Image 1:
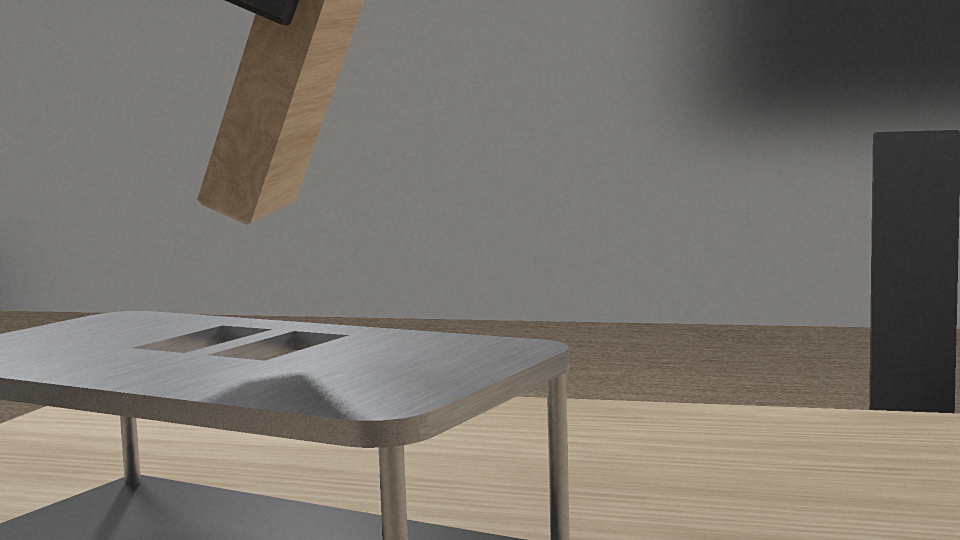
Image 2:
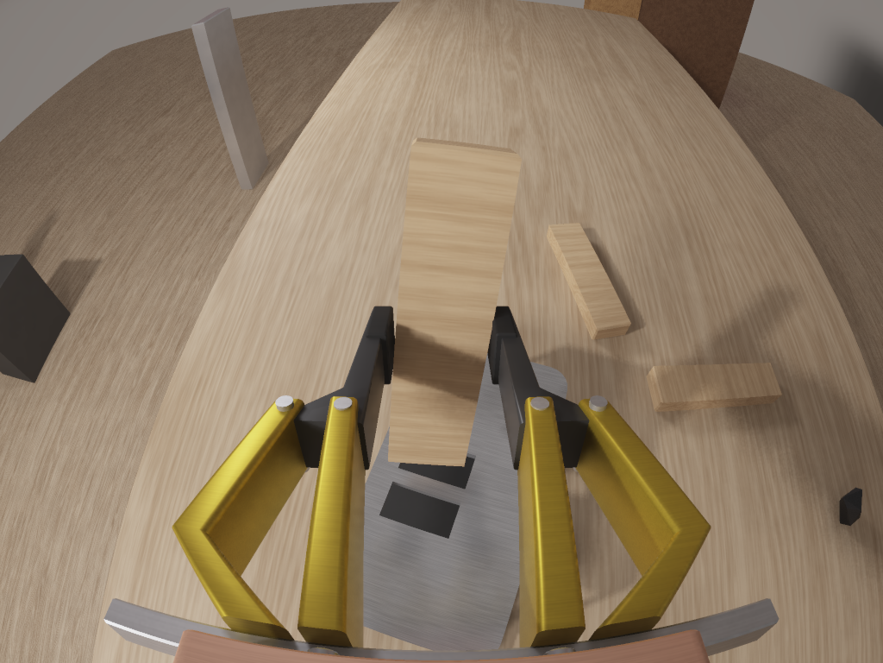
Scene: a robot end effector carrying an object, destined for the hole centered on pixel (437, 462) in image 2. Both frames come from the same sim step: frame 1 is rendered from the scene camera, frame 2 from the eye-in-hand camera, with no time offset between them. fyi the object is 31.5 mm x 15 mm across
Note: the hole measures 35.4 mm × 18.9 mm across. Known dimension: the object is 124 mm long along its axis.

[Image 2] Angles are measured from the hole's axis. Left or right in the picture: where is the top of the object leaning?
Right

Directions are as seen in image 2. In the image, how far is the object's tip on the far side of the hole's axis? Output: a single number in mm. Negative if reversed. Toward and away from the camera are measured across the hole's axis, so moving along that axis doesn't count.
-9

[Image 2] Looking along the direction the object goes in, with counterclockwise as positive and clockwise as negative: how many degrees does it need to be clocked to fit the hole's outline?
-18°

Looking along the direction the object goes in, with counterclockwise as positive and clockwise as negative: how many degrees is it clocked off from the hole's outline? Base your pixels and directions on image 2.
18°

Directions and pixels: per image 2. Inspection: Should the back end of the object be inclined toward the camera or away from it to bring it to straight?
The back end should be inclined 24° toward the camera.

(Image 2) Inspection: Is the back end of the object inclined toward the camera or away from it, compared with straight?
The back end is inclined 24° away from the camera.

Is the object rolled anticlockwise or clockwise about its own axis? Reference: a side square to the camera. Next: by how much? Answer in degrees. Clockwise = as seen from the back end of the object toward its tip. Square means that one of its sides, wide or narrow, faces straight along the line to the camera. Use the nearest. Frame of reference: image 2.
Anticlockwise, 5 degrees
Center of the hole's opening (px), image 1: [280, 344]
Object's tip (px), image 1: [247, 204]
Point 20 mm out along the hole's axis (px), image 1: [276, 269]
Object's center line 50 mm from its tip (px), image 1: [306, 24]
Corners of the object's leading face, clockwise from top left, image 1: [202, 204], [248, 185], [288, 203], [246, 224]
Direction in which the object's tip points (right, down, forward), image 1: [-0.36, 0.88, 0.30]
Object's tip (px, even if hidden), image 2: [425, 453]
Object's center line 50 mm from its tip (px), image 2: [438, 355]
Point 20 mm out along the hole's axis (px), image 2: [437, 448]
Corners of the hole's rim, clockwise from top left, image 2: [410, 435], [476, 455], [465, 489], [398, 467]
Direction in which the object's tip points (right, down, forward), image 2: [-0.11, 0.86, 0.49]
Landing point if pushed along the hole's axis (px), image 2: [428, 478]
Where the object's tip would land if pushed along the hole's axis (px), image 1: [255, 341]

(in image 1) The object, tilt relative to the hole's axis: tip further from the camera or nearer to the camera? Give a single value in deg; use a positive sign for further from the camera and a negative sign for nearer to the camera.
16

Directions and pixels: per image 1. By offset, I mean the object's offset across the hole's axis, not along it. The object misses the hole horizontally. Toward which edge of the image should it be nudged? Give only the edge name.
right

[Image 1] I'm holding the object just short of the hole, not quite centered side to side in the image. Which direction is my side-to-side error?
Leftward.

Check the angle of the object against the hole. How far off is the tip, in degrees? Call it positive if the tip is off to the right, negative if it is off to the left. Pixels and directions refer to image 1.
-20°
